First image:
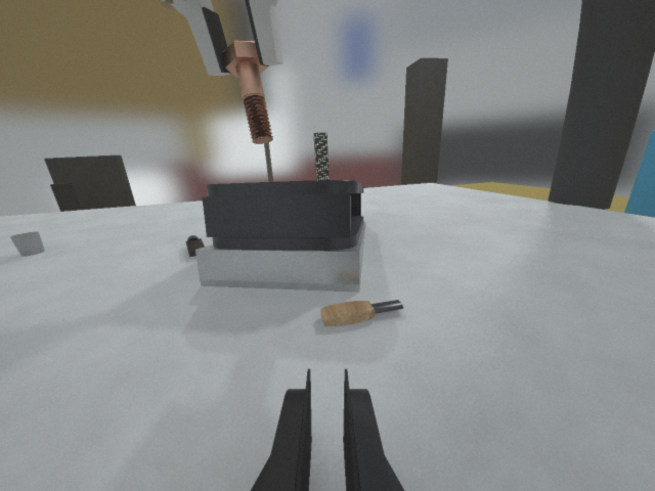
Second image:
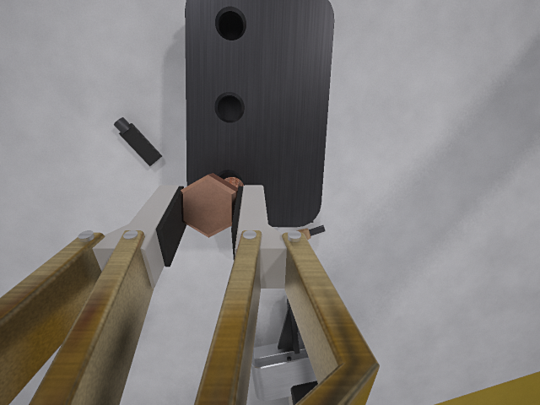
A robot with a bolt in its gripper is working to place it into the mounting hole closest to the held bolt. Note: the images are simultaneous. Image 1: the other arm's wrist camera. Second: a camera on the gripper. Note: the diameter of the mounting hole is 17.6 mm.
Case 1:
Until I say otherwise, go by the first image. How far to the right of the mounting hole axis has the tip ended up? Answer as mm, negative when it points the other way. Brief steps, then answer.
Tip at [263, 141], mounting hole at [260, 184]
Gap along the axis ≈ 30.6 mm
Pushed straight in, it lands at [266, 184]
Its miss has a component of 5.5 px to the right
Scale that way ≈ 1.38 px/mm
Offset = 5.5 / 1.38 = 4.0 mm
Answer: 4.0

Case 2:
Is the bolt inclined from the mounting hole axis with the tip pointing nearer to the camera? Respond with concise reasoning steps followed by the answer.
Tip at [263, 141]
50 mm back along its center line: [246, 66]
If it were straight, that would be at [257, 64]
The difference has a component of 2.2 px further from the camera
At about 0.71 px/mm, that's 2.2 / 0.71 = 3.1 mm
Its back end leans asin(3.1 / 50) = 4° that way, so its tip points nearer to the camera
Answer: Yes
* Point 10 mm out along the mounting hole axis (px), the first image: [259, 170]
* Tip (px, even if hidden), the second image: [232, 188]
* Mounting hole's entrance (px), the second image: [228, 184]
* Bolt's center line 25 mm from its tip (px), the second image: [224, 195]
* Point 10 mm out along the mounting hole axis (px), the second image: [227, 185]
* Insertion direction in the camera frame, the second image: [-0.09, -0.17, 0.98]
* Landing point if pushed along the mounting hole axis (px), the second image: [233, 183]

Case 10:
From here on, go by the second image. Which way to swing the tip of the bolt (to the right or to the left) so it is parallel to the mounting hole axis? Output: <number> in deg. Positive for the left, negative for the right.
9

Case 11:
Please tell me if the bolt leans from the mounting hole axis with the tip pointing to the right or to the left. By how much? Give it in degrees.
9° right
